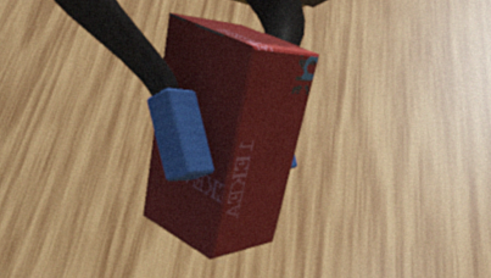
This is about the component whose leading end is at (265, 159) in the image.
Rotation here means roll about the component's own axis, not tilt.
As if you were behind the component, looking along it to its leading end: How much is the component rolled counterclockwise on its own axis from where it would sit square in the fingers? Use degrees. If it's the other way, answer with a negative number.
-3
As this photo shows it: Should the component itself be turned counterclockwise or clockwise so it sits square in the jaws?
Clockwise
